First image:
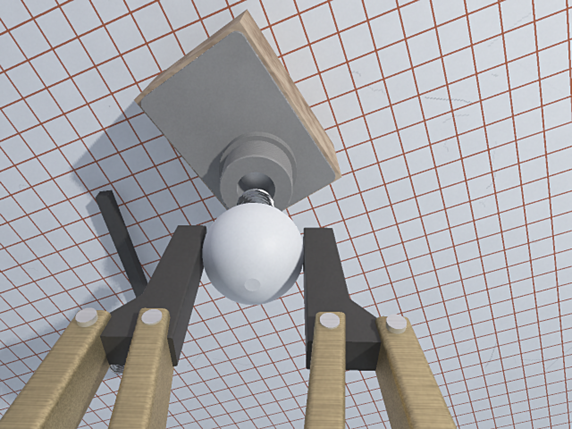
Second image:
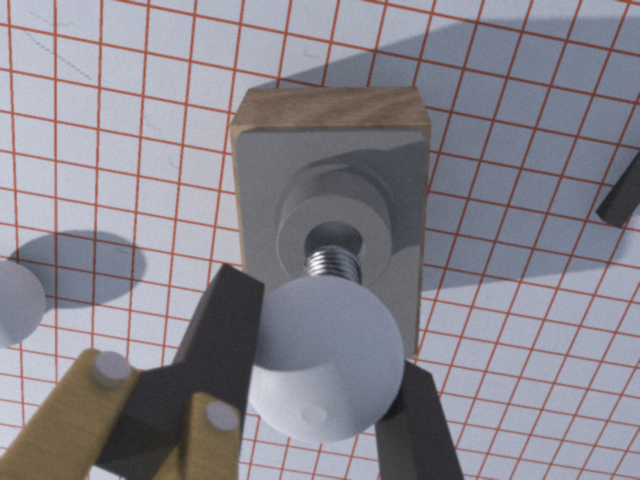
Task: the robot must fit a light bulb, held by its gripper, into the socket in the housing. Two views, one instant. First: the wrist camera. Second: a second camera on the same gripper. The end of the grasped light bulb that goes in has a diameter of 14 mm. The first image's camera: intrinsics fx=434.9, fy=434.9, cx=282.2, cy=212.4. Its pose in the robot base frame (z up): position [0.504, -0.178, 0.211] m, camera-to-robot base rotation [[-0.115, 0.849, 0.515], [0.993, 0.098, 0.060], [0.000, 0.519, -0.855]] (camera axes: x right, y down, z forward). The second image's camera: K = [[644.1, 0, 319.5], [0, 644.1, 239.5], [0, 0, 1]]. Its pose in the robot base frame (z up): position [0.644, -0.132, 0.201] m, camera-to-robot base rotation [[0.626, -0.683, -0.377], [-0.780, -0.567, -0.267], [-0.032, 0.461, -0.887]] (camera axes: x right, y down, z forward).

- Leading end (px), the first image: (255, 204)
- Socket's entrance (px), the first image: (256, 189)
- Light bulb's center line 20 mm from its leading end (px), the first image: (254, 232)
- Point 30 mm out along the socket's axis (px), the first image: (251, 232)
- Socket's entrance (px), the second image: (334, 248)
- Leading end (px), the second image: (332, 270)
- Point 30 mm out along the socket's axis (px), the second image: (332, 316)
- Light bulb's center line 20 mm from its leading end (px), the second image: (326, 320)
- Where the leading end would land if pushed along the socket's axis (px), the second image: (333, 247)
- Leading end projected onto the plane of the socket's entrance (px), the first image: (257, 189)
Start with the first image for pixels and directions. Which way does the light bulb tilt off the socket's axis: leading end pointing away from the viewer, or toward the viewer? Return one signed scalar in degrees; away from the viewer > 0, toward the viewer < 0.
3
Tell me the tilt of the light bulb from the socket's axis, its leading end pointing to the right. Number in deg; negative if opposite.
-2
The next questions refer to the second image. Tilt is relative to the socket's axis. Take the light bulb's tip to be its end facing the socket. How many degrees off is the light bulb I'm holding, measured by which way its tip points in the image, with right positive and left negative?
3°
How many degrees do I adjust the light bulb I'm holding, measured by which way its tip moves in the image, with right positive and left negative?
-3°
